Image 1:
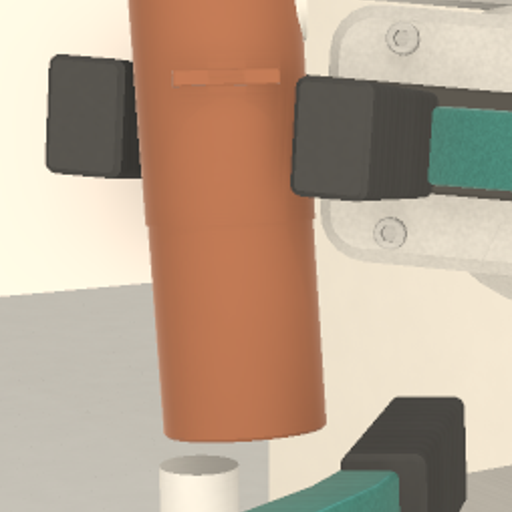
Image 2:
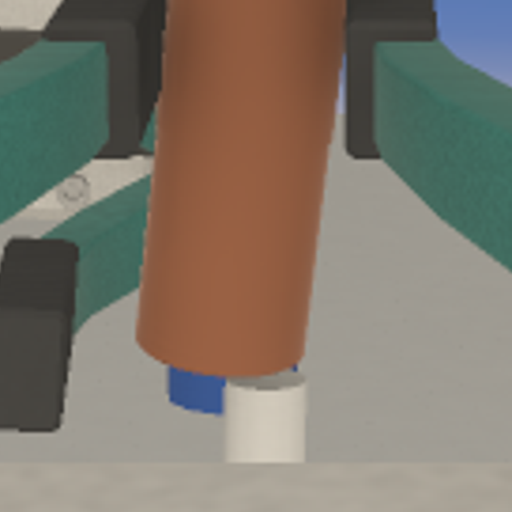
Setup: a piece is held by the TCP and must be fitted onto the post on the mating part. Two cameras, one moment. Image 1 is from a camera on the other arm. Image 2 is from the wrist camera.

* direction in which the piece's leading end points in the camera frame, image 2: [-0.12, 0.97, 0.20]
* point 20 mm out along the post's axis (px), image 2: x=271, y=144
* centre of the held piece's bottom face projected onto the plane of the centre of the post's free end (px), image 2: x=219, y=382
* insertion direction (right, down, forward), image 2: [-0.03, 0.99, 0.11]
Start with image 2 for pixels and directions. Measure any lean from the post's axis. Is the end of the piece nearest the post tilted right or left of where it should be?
left
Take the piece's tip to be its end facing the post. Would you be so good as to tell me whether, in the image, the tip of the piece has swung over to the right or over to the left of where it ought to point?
It has swung 5° over to the left.
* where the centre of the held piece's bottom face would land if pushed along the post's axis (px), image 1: x=246, y=464
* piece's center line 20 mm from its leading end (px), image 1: x=230, y=209
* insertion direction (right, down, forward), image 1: [-0.05, 0.97, 0.25]
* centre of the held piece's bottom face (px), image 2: x=219, y=346
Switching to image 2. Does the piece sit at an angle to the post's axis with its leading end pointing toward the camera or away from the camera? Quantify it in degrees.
6° away
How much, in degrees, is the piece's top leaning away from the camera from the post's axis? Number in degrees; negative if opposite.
-6
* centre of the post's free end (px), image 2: x=266, y=378
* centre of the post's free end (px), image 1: x=199, y=465
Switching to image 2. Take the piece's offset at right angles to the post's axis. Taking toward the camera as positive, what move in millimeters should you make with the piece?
-1.3 mm
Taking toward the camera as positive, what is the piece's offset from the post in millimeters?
1.3 mm
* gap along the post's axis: 3.1 mm
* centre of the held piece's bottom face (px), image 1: x=246, y=431
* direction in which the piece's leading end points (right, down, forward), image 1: [0.03, 0.99, 0.15]
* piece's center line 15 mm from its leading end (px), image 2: x=239, y=174
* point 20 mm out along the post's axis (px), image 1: x=195, y=246
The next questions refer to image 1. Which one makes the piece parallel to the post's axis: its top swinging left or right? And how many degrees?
3° right
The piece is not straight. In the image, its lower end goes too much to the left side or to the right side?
right
